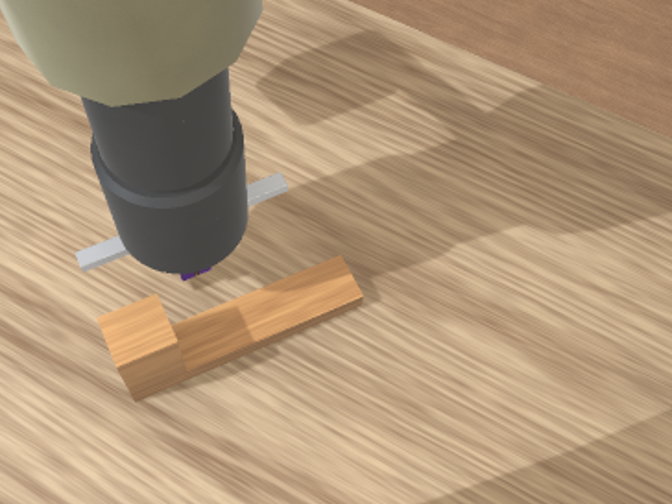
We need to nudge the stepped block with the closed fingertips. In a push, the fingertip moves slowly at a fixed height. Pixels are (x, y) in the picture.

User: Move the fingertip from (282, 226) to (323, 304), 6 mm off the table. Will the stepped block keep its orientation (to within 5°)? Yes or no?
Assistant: No
